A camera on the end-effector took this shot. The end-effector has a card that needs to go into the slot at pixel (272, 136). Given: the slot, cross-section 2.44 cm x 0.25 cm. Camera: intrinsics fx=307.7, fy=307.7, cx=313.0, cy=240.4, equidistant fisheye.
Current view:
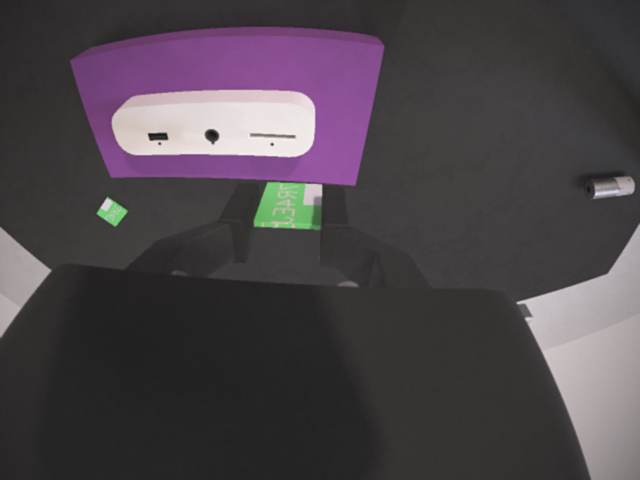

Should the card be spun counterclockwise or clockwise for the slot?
Clockwise
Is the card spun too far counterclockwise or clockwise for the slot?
Counterclockwise
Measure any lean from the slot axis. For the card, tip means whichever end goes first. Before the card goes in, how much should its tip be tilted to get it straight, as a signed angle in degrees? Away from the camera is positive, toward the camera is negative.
-13°
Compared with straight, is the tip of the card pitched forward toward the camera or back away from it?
The tip is pitched back away from the camera.
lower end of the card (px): (294, 185)
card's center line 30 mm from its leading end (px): (287, 222)
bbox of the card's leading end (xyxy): [267, 182, 322, 188]
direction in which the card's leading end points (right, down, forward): [0.03, -0.60, 0.80]
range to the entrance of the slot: 16.5 cm
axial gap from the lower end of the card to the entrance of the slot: 35.5 mm
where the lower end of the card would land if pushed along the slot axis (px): (298, 141)
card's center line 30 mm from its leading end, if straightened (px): (290, 237)
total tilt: 14°
